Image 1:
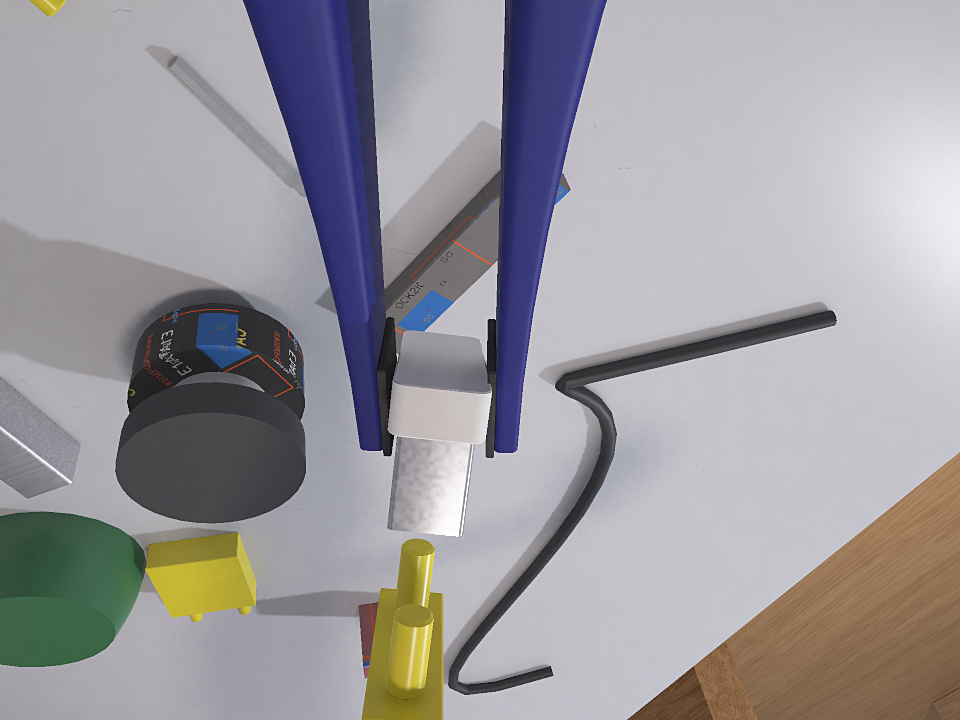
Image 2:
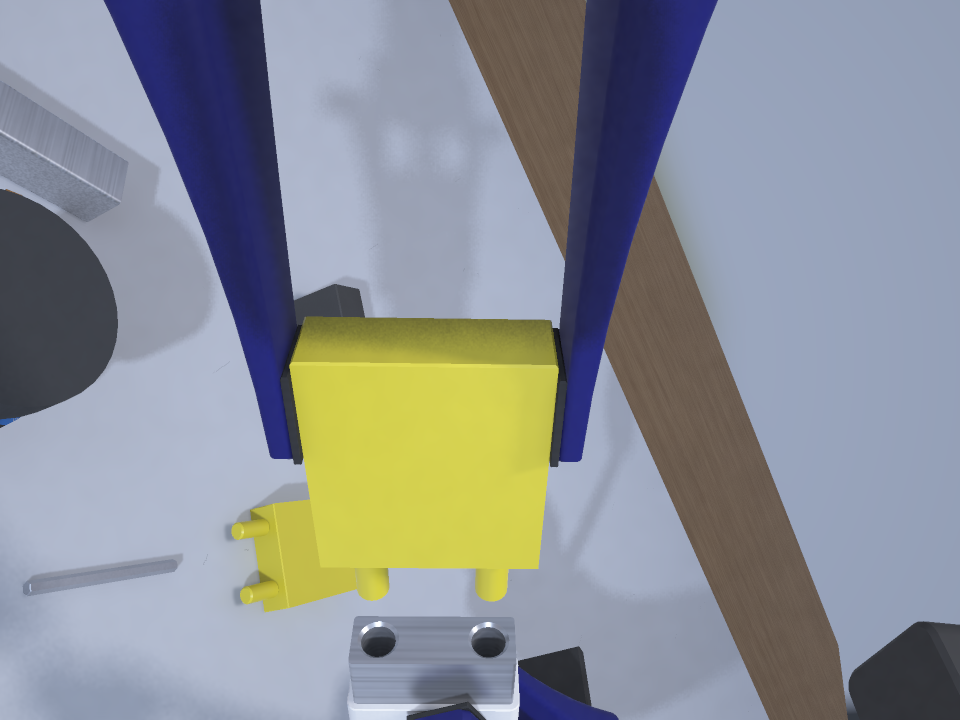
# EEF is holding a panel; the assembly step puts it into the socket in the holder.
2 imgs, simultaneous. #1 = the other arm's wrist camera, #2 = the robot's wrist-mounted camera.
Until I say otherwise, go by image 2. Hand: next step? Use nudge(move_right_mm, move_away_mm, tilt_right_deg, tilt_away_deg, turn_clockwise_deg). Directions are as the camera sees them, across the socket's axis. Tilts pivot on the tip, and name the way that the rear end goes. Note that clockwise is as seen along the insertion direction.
nudge(0.0, 0.0, 0, 0, 0)
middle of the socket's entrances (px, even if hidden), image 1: [427, 487]
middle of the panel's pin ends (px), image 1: [416, 576]
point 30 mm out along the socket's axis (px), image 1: [409, 635]
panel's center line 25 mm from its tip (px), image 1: [402, 694]
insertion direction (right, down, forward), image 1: [0.13, -0.96, -0.23]
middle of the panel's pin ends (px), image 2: [432, 589]
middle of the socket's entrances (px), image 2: [433, 639]
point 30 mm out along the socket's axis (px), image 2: [431, 550]
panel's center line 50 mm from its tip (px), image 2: [427, 403]
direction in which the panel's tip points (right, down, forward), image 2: [-0.02, 0.81, 0.59]
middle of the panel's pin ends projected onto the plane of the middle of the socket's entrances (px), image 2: [433, 639]
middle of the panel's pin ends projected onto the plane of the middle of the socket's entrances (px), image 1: [427, 487]
